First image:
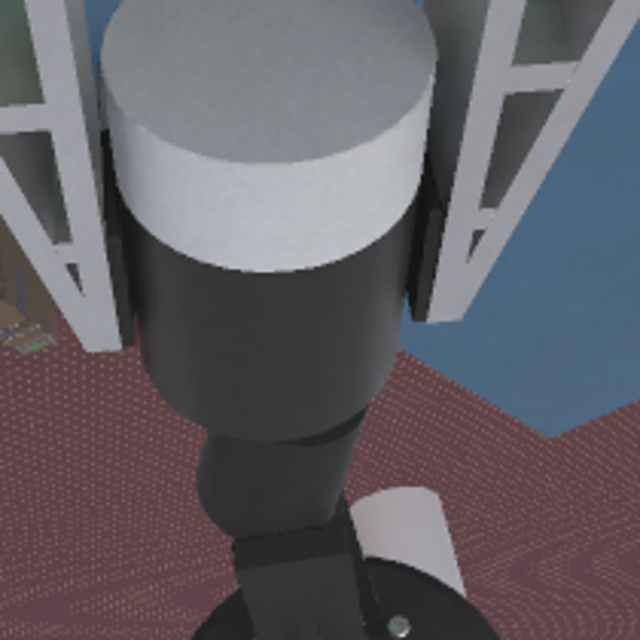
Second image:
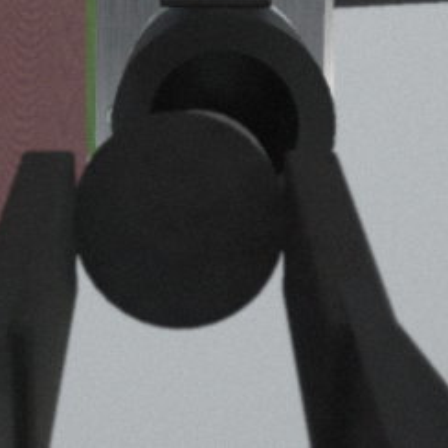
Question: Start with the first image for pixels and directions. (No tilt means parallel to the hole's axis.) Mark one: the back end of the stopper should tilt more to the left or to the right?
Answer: right

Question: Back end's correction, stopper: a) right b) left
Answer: a

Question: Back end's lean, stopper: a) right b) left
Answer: b

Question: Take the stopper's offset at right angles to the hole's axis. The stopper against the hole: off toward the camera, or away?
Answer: away

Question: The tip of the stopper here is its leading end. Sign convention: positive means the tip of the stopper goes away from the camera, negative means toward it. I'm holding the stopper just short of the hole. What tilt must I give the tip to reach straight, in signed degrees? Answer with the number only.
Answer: 2

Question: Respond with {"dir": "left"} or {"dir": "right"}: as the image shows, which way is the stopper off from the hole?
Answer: {"dir": "right"}

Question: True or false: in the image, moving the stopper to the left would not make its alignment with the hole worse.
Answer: True

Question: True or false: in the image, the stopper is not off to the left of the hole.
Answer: True
